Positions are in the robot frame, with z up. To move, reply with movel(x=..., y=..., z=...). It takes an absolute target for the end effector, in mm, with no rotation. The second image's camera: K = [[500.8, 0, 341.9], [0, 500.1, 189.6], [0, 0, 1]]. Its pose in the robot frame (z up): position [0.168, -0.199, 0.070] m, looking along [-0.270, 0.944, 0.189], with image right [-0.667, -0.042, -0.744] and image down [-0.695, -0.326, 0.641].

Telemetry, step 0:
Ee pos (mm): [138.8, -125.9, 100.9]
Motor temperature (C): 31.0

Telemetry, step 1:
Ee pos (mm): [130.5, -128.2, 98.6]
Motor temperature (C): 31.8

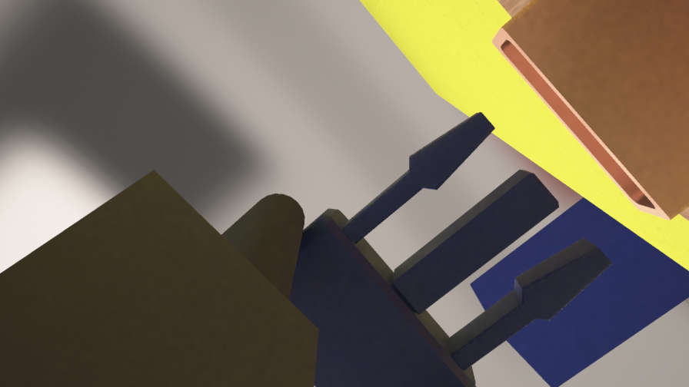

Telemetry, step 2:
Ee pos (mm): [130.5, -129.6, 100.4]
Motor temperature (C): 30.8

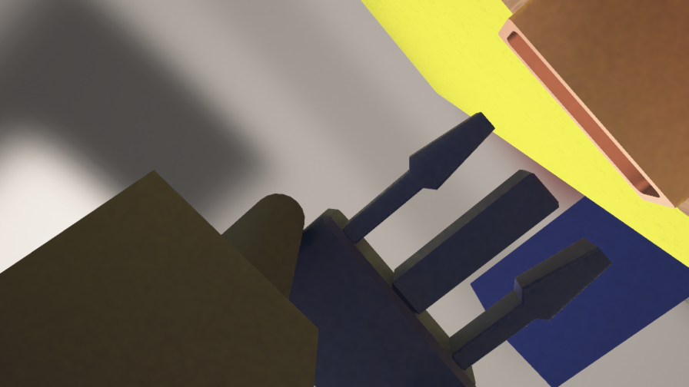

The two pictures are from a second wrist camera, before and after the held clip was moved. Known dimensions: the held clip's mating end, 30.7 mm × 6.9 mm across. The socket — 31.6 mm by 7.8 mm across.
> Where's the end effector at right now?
[130.5, -129.6, 100.4]

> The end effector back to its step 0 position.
movel(x=138.8, y=-125.9, z=100.9)
